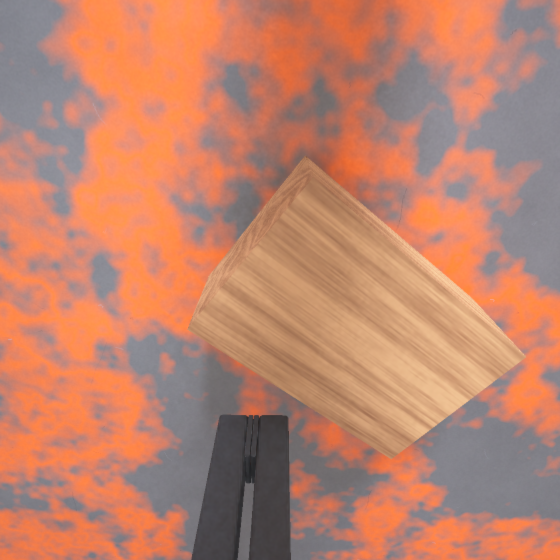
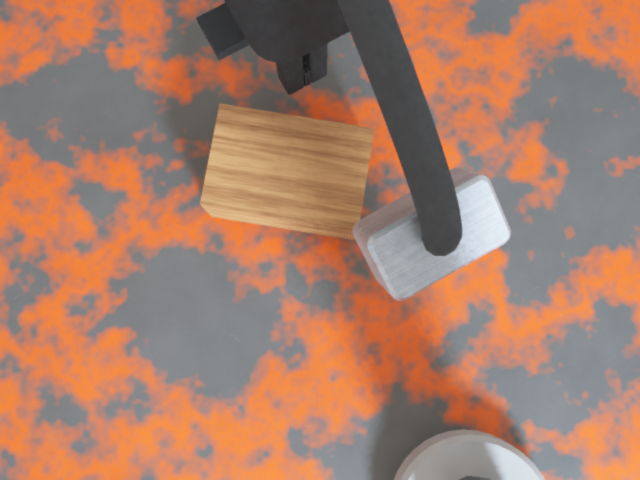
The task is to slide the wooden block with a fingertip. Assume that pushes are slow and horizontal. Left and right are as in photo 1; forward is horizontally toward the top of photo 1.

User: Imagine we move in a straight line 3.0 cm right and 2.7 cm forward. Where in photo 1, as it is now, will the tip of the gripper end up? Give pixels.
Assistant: (338, 372)

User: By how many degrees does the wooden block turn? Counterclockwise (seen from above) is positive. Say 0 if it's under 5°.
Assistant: 19
